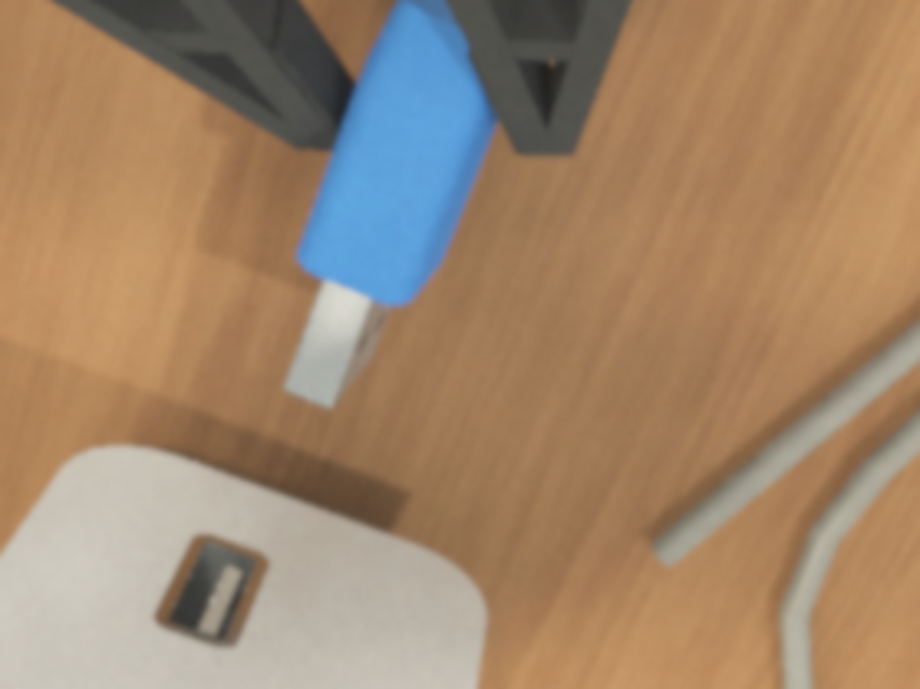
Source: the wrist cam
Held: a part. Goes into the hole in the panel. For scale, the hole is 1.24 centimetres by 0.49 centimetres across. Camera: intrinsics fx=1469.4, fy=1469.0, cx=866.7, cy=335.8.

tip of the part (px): (328, 373)
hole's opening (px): (214, 588)
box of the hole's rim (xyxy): [165, 540, 258, 641]
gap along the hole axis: 17.1 mm
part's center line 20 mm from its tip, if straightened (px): (415, 191)
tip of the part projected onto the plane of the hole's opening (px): (260, 516)
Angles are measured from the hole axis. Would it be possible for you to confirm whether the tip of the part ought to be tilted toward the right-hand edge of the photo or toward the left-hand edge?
It ought to be tilted toward the left-hand edge.
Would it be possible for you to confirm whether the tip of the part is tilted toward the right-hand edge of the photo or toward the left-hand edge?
It is tilted toward the right-hand edge.
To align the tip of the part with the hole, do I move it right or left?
left
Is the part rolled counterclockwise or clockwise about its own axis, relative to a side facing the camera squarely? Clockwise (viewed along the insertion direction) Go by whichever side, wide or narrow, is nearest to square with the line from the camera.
clockwise
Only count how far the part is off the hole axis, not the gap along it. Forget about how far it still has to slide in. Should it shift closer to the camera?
Yes
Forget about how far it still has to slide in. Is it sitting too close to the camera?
No
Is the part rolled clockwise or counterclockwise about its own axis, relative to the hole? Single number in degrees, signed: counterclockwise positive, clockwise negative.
-8
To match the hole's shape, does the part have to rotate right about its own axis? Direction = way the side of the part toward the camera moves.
yes
